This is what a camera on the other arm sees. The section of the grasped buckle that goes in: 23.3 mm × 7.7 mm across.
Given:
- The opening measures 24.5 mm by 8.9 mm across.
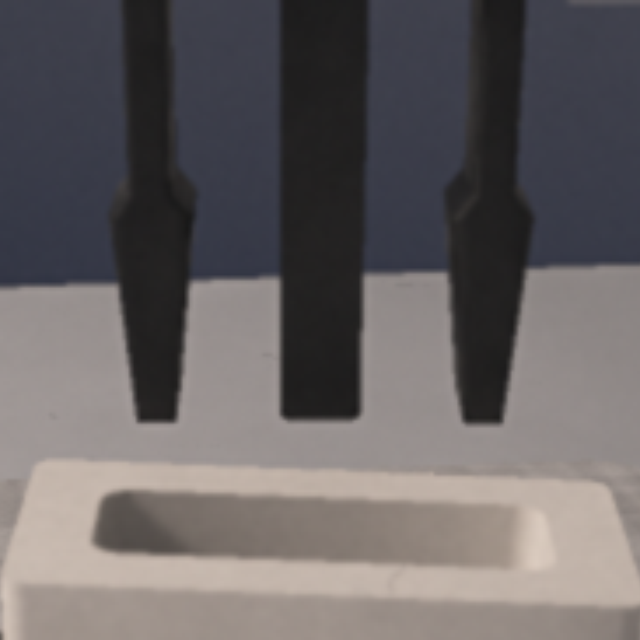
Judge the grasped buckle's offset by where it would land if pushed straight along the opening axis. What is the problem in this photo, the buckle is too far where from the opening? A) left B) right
A
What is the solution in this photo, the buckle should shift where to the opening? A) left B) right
B
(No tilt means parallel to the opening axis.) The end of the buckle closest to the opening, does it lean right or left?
It leans right.
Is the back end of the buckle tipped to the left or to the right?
left
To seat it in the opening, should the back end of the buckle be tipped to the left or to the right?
right
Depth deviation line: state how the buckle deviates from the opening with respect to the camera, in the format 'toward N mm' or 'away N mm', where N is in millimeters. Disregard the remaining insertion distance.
away 12.9 mm
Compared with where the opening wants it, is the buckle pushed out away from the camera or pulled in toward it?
Pushed out
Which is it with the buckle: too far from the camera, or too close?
Too far from the camera, 12.9 mm.
